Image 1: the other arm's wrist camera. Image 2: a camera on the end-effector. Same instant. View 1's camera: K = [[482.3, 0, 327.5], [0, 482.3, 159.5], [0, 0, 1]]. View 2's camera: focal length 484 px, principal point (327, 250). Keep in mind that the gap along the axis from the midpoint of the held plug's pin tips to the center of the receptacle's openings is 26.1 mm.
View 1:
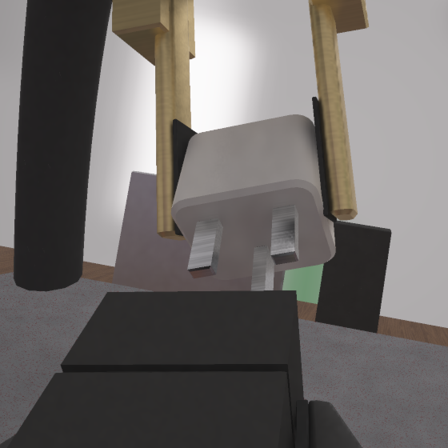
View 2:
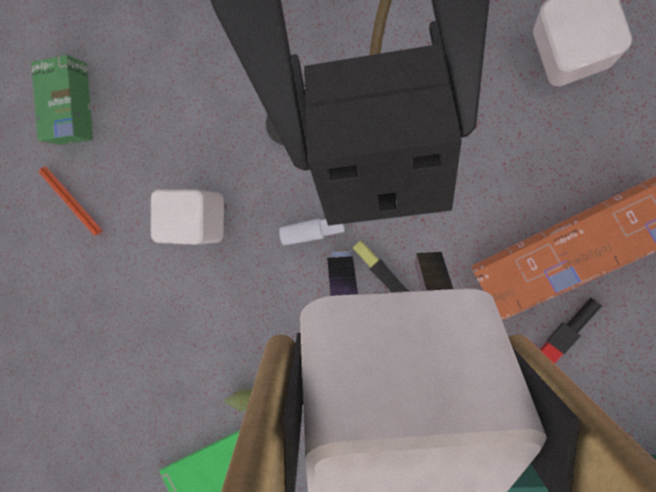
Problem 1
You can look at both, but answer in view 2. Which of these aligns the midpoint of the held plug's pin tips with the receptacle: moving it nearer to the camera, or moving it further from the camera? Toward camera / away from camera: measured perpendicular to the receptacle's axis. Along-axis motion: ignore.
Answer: Nearer
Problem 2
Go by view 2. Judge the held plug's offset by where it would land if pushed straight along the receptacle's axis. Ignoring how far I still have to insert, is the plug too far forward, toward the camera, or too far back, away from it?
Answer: It's too far back.
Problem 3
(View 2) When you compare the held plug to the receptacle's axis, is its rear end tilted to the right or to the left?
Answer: Right
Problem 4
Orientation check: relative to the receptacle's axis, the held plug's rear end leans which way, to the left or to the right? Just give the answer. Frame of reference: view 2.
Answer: Right
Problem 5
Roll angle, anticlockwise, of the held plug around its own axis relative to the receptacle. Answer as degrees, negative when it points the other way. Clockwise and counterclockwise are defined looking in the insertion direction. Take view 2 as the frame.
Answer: -9.9
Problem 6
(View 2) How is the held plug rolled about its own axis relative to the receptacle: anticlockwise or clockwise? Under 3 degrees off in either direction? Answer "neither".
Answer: Clockwise
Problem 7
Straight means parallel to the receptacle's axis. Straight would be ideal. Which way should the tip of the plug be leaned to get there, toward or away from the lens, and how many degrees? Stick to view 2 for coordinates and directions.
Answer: Toward the lens, 15.9°
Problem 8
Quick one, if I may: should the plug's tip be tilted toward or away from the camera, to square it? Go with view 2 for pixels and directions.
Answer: Toward
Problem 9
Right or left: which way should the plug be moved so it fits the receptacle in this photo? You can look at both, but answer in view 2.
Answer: right
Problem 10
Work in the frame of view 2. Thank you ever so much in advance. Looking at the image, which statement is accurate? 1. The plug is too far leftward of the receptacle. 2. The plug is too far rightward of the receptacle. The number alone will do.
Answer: 1
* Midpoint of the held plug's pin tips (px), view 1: (253, 287)
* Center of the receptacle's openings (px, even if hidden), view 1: (211, 351)
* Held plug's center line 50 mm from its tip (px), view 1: (262, 164)
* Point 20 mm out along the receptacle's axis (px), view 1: (230, 289)
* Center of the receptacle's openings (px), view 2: (386, 188)
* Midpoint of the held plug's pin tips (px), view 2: (380, 283)
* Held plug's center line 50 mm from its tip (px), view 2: (418, 483)
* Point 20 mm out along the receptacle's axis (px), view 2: (394, 252)
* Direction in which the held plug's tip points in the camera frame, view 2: [-0.07, -0.72, 0.69]
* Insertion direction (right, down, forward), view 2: [-0.05, -0.89, 0.46]
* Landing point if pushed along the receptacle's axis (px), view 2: (371, 199)
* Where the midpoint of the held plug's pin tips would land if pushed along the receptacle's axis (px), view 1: (234, 366)
